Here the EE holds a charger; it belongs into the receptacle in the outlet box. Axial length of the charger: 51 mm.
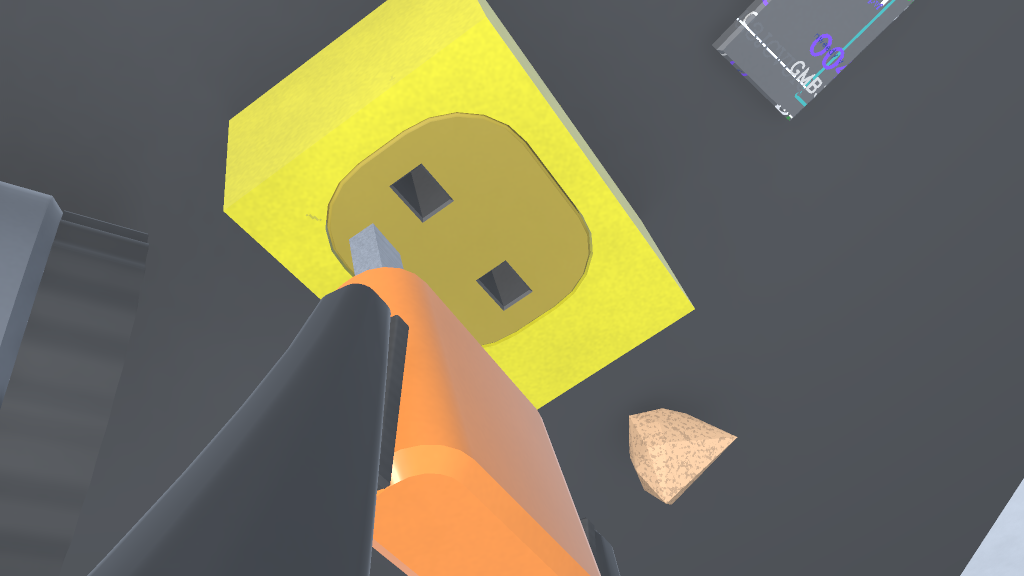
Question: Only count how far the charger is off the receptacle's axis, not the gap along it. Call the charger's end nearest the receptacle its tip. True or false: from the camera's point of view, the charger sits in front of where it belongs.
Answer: False
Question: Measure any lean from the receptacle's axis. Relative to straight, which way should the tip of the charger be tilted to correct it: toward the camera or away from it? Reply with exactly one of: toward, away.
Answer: toward
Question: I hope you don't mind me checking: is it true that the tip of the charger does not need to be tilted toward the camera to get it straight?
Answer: No
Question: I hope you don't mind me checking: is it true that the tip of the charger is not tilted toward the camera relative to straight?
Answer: Yes
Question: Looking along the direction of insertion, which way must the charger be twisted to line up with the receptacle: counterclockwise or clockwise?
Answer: counterclockwise
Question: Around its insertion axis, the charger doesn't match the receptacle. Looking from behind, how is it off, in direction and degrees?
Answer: Clockwise by 2.4°
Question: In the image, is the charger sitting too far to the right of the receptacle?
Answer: No
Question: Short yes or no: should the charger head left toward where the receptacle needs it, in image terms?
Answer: No
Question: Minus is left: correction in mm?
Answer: 8.6 mm
